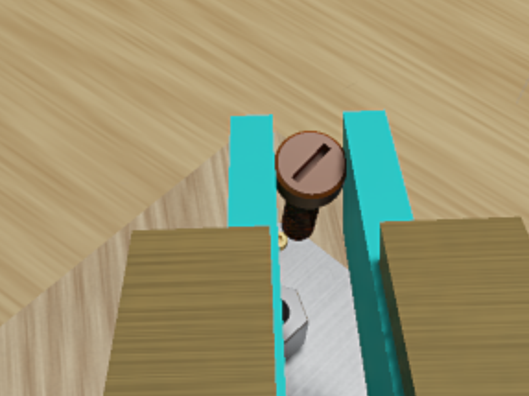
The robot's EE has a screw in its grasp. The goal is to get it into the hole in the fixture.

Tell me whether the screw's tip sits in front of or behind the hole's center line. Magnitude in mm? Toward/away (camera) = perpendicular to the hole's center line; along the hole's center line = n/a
Behind, 2 mm

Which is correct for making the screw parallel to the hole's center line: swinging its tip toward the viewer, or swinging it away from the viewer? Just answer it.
Toward

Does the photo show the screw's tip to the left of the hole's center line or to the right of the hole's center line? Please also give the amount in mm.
Right, 2 mm
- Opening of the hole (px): (271, 311)
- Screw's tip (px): (297, 226)
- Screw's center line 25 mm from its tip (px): (309, 170)
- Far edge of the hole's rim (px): (273, 295)
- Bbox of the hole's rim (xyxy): [252, 295, 290, 328]
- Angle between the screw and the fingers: 49°
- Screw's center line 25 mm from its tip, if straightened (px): (311, 137)
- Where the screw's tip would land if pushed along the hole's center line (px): (285, 305)
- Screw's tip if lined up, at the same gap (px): (282, 232)
